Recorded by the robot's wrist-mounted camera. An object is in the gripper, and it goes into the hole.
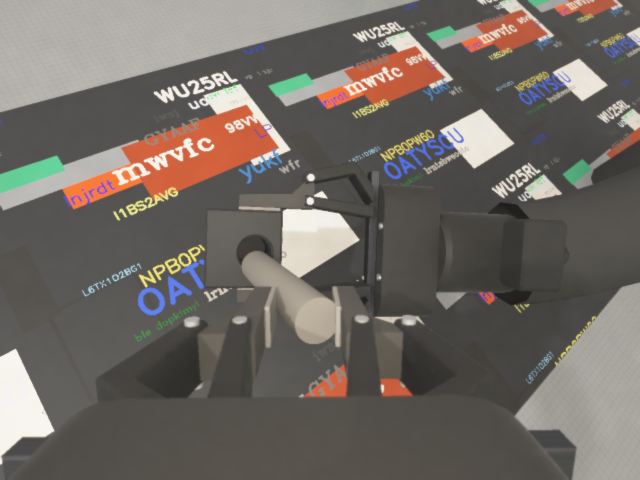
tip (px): (256, 265)
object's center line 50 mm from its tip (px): (281, 287)
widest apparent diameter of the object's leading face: 30 px
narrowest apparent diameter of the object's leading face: 28 px
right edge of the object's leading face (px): (271, 264)
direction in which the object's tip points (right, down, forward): [-0.40, -0.15, 0.90]
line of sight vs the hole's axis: 7°
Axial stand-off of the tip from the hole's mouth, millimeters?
Unclear when looking along the axis: roughly 0 to 9 mm. A side view would settle it.
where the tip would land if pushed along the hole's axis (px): (256, 265)
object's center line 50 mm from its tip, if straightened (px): (265, 277)
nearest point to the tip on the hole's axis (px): (255, 253)
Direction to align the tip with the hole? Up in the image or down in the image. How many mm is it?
up, 8 mm
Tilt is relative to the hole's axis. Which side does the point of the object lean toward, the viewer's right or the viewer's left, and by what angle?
The viewer's left, 9°
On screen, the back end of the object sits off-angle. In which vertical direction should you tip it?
Up
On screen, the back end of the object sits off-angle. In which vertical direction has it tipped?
Down
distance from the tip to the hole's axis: 8 mm
